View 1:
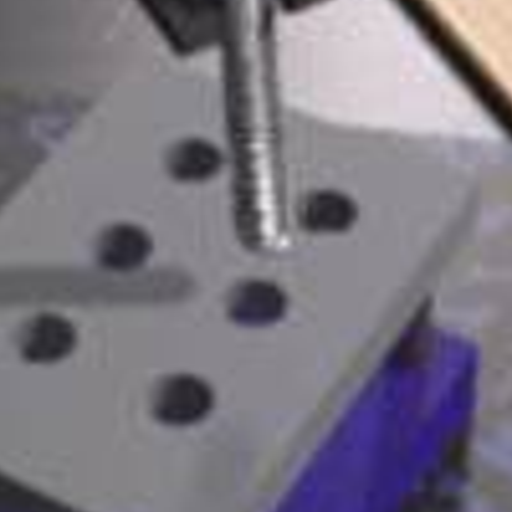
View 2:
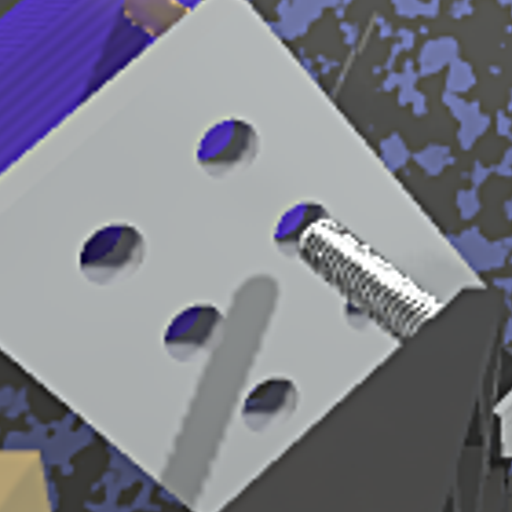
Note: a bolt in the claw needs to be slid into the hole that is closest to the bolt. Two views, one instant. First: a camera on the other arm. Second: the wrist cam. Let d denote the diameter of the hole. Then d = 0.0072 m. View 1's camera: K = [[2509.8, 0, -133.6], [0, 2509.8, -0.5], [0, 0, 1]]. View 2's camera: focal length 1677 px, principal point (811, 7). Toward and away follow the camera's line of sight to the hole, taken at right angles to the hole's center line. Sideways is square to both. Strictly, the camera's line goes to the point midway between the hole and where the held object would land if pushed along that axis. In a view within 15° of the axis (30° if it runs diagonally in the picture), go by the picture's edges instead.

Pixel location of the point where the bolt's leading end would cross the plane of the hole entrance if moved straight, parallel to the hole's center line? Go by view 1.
(265, 285)
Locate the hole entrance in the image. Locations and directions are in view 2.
(303, 230)
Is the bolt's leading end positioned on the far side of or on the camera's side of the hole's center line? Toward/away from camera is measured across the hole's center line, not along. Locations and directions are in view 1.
Far side
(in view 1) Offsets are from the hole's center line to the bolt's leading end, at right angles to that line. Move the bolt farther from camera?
No
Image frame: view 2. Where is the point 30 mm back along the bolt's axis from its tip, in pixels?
(455, 352)
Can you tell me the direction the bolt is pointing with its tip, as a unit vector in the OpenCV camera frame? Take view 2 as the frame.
[-0.67, -0.29, 0.69]
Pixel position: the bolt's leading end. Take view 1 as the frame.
(263, 234)
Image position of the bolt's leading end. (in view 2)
(320, 241)
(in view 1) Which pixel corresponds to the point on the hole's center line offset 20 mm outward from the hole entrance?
(248, 168)
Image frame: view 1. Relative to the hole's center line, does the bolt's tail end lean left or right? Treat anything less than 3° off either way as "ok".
ok
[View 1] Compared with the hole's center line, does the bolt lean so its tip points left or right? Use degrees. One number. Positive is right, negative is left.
2
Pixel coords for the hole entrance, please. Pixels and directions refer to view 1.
(254, 302)
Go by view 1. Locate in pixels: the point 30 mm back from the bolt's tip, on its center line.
(246, 23)
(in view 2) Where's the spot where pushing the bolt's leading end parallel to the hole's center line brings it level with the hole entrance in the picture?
(289, 217)
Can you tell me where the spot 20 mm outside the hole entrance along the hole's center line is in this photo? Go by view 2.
(384, 293)
